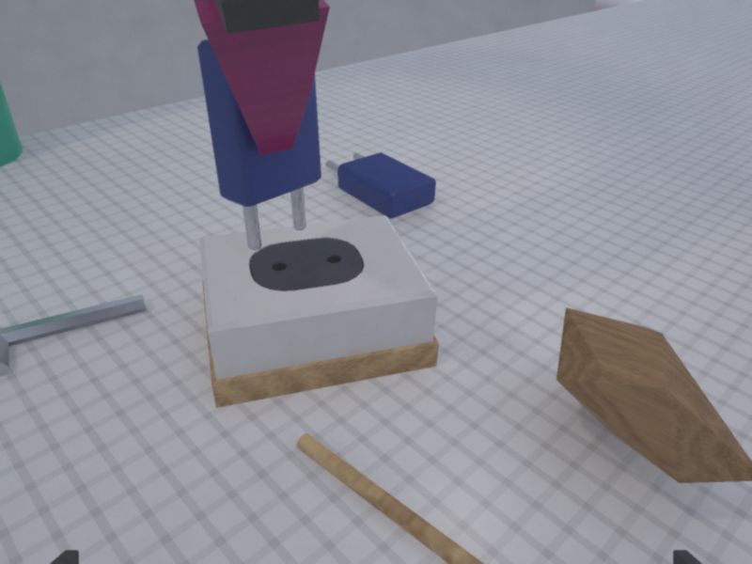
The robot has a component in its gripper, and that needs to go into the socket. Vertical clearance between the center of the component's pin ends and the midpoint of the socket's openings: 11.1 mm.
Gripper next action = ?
Swing the component's upper end 5° to the near side, pivoting on its leading end. Roll it 32° clockwise, as seen from its upper end. Move the component 8.8 mm right and 1.4 mm to the far side. Then slide it straight in.
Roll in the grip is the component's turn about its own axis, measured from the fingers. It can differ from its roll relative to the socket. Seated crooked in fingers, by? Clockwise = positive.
-30°
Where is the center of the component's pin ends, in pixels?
(278, 237)
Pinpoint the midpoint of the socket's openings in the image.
(306, 262)
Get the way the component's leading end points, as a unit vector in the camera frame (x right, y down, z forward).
[0.02, 0.87, 0.49]
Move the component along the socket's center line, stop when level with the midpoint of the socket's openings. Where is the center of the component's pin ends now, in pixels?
(280, 266)
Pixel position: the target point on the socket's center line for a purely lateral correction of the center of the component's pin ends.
(305, 234)
